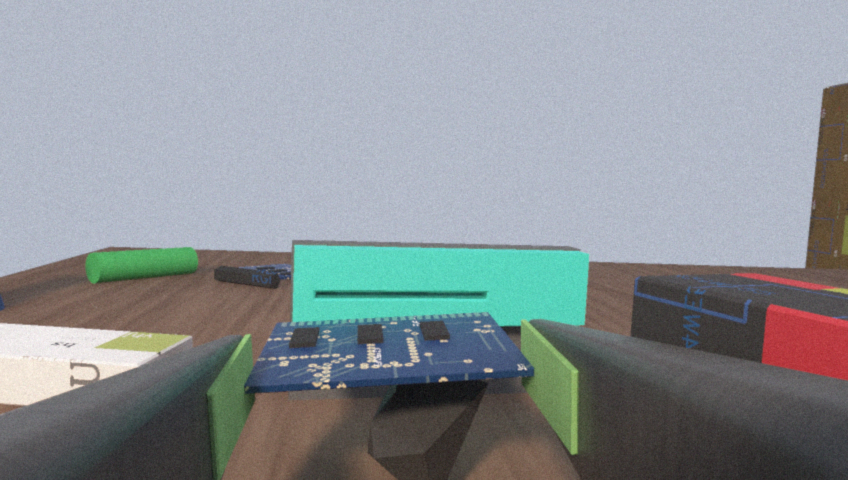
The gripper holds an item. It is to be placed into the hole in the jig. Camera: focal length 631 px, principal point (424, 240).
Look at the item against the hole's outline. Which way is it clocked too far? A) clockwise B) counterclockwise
B

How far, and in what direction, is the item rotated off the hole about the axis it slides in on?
4 degrees counterclockwise

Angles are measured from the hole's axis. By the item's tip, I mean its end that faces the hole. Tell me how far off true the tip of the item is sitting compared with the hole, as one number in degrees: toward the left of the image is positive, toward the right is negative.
-7°

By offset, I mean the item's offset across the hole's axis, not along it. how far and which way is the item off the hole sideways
10.7 mm left

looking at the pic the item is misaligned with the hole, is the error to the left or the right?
to the left
